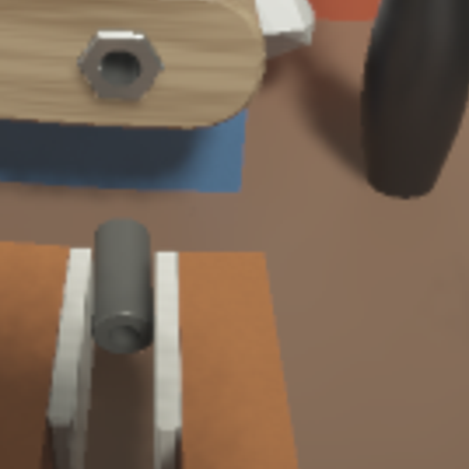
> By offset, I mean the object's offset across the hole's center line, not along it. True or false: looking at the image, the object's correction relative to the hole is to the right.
False
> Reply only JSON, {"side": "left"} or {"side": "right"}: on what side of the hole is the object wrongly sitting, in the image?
{"side": "right"}
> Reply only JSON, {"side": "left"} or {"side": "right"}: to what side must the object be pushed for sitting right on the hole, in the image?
{"side": "left"}
